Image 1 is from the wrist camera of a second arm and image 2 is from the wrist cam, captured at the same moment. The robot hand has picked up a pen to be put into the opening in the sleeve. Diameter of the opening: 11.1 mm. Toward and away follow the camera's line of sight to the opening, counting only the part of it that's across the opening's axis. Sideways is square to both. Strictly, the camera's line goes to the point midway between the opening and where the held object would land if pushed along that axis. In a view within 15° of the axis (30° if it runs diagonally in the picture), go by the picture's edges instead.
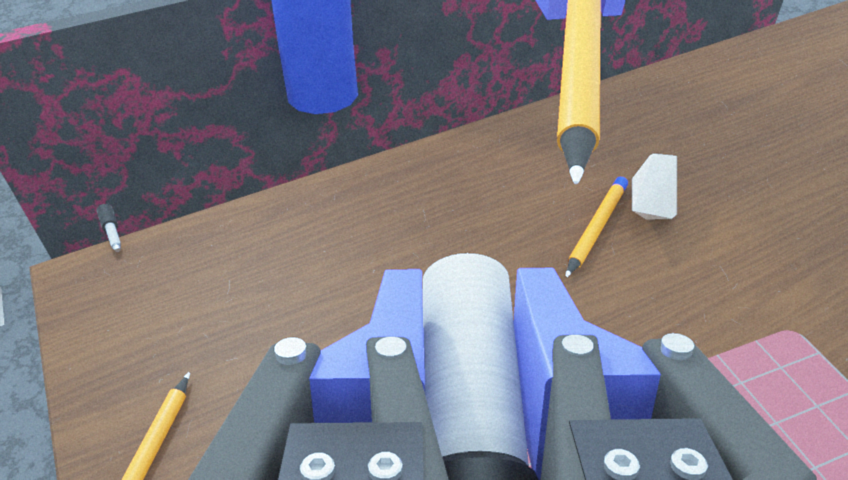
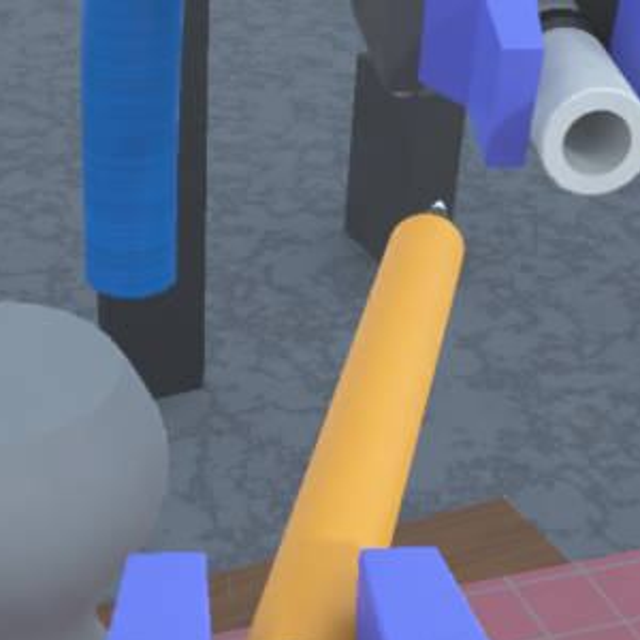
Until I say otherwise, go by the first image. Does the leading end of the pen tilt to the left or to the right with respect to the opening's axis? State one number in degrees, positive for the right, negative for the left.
-10
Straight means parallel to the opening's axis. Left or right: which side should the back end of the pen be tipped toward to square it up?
Left
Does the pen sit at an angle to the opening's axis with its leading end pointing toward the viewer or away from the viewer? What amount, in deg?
5° toward
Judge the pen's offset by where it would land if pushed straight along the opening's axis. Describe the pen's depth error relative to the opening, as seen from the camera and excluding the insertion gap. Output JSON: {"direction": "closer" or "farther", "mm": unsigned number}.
{"direction": "farther", "mm": 5.8}
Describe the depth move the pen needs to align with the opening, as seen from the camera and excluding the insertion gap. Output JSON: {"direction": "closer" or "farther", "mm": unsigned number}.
{"direction": "closer", "mm": 5.8}
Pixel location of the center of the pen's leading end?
[576, 181]
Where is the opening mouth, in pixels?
[465, 279]
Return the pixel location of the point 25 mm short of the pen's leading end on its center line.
[578, 119]
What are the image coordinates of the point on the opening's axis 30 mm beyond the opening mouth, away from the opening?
[459, 179]
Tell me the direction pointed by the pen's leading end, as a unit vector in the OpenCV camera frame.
[-0.18, 0.71, -0.67]
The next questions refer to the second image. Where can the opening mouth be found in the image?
[596, 143]
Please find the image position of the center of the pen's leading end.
[439, 205]
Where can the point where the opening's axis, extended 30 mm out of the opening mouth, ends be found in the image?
[631, 206]
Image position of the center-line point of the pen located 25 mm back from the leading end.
[417, 276]
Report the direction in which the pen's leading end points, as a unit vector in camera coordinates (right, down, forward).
[0.27, -0.56, 0.79]
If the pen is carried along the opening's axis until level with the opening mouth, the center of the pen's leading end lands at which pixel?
[426, 144]
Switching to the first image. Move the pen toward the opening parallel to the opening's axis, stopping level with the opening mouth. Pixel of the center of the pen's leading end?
[597, 280]
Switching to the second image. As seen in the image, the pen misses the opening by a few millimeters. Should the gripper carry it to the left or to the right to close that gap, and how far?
To the right, 25.1 mm
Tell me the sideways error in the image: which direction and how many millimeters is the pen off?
Left, 25.1 mm
